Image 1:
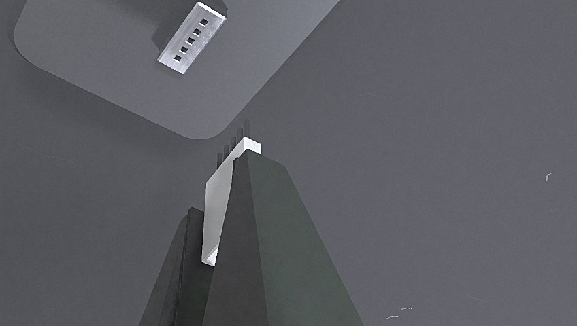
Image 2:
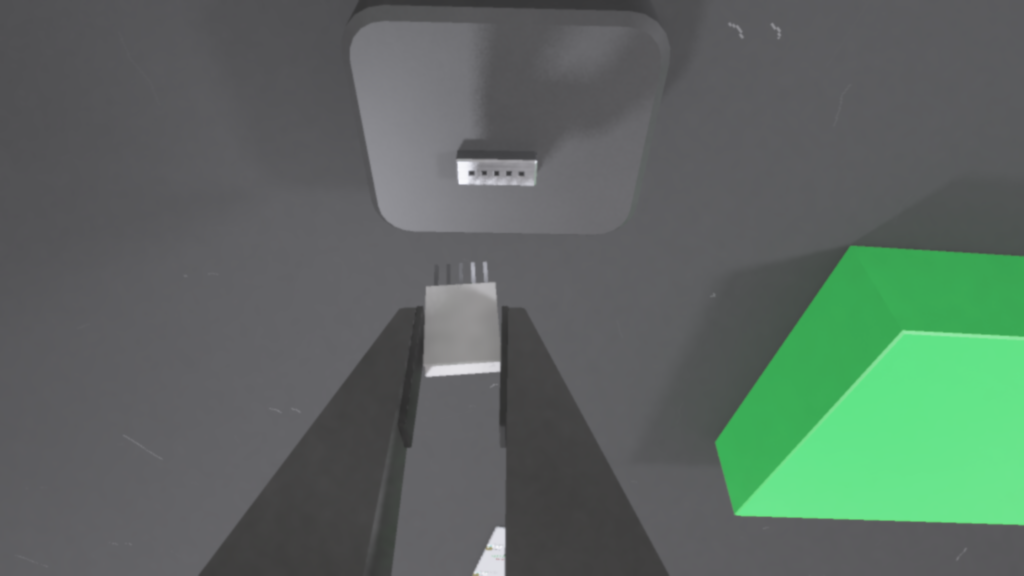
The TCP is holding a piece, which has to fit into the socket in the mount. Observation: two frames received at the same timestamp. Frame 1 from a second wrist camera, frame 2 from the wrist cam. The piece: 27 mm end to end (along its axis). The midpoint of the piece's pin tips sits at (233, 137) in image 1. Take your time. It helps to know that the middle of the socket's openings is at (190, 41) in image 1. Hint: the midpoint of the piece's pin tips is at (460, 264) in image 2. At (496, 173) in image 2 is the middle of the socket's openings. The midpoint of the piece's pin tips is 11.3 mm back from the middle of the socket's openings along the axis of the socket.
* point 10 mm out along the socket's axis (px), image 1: (184, 74)
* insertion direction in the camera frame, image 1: [0.00, -0.73, 0.69]
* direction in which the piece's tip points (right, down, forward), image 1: [-0.05, -0.68, 0.73]
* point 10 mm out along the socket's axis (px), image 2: (495, 204)
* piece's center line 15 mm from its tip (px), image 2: (462, 318)
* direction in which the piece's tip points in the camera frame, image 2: [-0.08, -0.73, 0.68]
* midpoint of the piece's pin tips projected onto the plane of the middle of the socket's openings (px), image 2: (464, 229)
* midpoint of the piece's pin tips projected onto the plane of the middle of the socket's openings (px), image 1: (236, 99)

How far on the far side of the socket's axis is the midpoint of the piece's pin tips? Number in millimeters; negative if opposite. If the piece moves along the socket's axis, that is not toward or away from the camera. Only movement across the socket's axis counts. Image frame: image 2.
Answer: 15.5

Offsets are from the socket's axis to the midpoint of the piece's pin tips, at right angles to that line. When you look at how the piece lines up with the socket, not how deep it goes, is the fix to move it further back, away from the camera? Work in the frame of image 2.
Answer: No

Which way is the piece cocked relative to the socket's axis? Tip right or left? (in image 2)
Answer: left

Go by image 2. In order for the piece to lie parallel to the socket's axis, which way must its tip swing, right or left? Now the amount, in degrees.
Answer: 4.9° right

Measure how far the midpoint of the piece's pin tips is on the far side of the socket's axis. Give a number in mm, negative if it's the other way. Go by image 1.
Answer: 12.9

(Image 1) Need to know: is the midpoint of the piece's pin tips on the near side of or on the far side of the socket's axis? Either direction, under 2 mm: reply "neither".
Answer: far side
